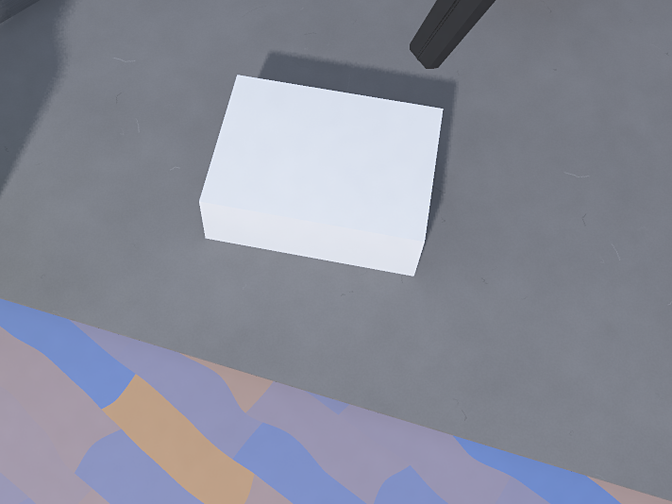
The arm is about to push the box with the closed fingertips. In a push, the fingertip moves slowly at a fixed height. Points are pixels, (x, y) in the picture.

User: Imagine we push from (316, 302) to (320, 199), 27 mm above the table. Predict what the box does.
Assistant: It slides along with almost no turn.

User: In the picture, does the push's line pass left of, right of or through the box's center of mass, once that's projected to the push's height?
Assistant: Through it

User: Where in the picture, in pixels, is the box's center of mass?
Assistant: (323, 173)

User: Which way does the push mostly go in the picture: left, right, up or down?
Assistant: up
